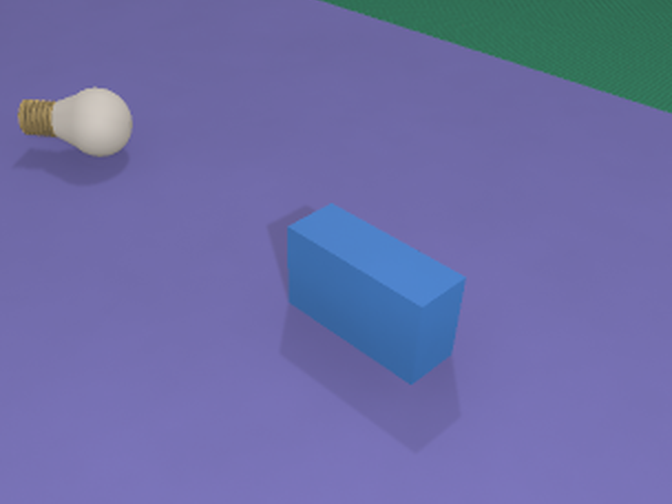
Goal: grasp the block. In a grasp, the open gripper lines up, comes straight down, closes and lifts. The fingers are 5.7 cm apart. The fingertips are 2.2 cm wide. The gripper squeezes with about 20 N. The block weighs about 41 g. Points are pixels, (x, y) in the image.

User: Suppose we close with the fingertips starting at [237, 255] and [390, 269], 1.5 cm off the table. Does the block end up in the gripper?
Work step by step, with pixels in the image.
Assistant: Way in: a finger hits the block at [394, 239].
Answer: No.
